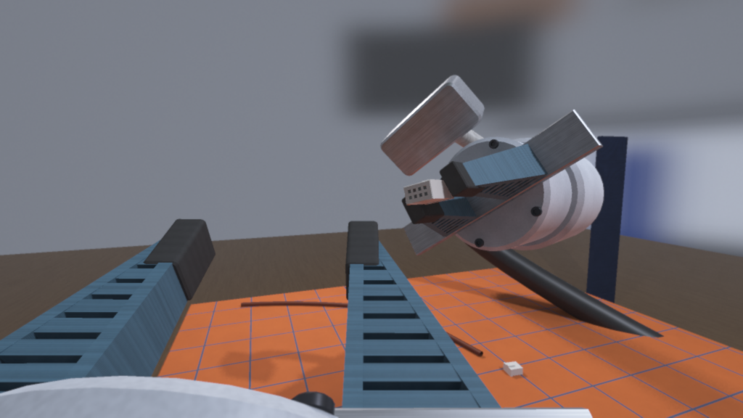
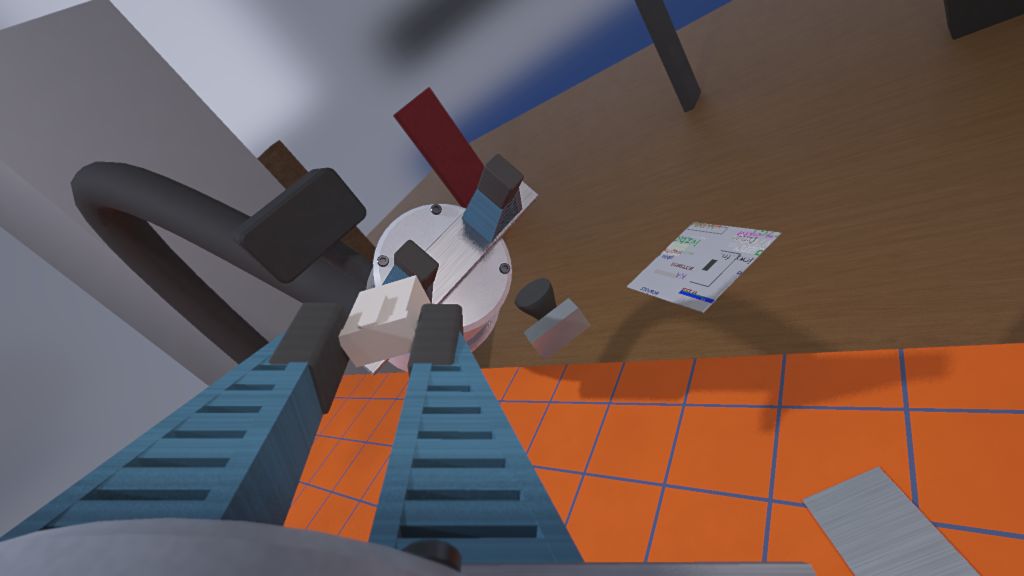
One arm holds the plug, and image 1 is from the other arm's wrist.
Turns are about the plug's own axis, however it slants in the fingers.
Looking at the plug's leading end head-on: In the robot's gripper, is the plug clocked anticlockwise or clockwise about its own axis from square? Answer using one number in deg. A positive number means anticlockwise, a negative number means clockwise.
-20

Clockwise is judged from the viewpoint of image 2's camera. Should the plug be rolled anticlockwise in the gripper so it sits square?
No

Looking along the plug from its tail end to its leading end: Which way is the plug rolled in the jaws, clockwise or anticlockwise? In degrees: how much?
Anticlockwise, 20°

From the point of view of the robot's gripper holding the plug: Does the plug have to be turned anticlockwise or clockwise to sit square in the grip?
Clockwise
